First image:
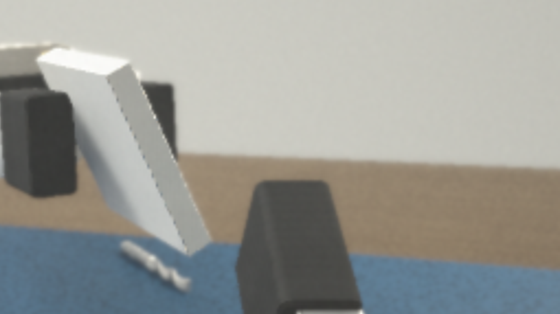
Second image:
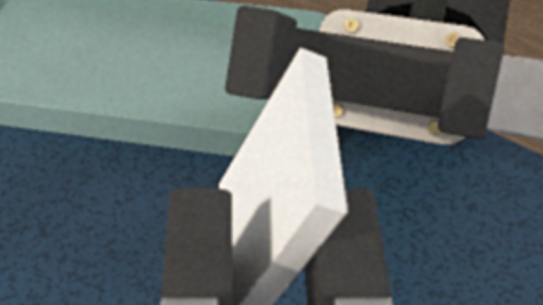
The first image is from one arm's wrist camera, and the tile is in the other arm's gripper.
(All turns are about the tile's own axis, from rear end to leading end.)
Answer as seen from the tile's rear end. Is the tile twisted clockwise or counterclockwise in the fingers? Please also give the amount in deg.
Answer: 24° clockwise
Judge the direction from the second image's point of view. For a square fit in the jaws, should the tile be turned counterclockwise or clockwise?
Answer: counterclockwise
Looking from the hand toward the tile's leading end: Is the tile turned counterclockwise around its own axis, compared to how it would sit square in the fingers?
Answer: no
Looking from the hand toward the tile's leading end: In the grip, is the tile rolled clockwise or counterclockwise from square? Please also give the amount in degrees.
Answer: 24° clockwise
